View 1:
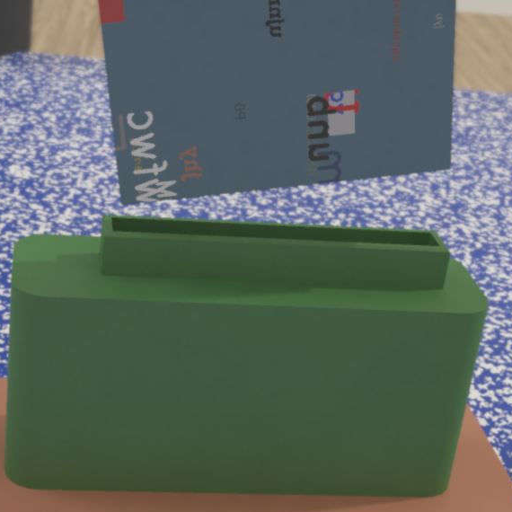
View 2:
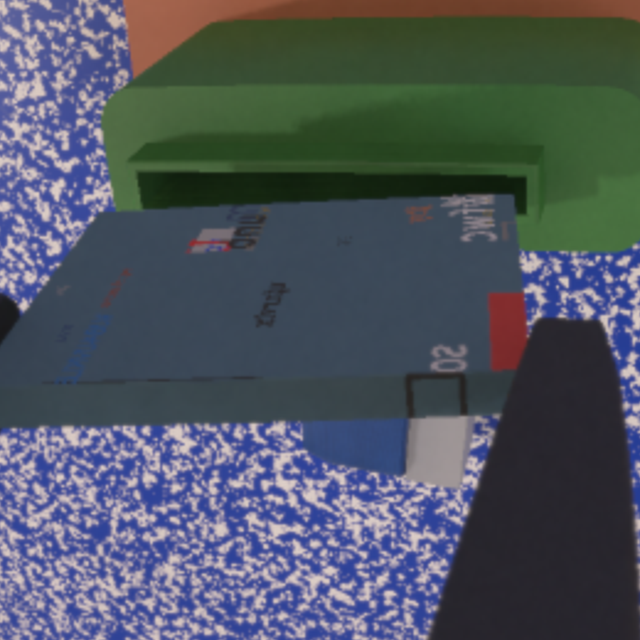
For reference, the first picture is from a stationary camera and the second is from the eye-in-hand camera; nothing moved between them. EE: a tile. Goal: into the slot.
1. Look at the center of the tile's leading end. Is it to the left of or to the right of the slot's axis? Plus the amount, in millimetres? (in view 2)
0 mm
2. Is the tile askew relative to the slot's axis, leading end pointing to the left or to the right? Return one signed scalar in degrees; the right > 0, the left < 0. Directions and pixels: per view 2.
-10
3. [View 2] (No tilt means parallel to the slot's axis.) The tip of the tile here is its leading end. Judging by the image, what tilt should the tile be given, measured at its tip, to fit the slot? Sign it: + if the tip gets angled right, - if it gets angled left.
10°
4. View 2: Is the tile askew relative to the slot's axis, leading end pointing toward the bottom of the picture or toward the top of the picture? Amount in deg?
down, 3 degrees
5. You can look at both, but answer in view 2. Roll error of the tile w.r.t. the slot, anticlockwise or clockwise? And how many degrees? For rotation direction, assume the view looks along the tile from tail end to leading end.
0 degrees
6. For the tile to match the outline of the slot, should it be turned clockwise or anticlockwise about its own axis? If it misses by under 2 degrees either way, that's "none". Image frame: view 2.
none
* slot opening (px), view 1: [276, 231]
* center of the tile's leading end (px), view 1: [284, 181]
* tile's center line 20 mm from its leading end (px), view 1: [280, 78]
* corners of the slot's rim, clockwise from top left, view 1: [111, 217], [430, 232], [440, 246], [112, 231]
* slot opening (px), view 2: [323, 192]
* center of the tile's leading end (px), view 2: [302, 219]
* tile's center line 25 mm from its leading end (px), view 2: [278, 291]
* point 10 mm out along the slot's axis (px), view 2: [304, 219]
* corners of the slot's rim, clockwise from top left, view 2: [135, 171], [526, 175], [527, 216], [141, 208]
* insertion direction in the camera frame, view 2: [0.10, -0.46, 0.88]
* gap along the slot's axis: 10 mm
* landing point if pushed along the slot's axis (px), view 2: [322, 192]
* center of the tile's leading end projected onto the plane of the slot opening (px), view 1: [277, 231]
